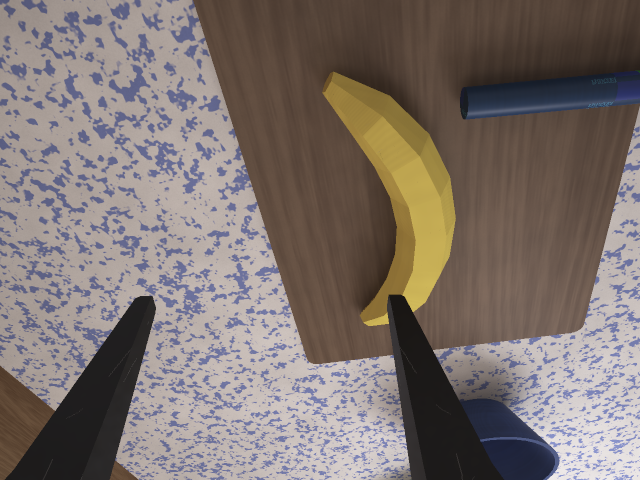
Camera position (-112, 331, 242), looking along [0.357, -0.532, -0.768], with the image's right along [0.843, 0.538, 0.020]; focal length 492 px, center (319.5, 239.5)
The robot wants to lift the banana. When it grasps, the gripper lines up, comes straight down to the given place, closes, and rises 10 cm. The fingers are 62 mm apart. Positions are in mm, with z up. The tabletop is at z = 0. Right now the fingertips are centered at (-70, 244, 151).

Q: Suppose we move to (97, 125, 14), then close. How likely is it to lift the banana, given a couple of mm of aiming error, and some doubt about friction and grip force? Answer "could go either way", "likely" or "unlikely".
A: unlikely

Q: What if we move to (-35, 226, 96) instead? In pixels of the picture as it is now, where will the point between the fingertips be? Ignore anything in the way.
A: (333, 256)

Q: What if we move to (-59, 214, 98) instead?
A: (266, 255)
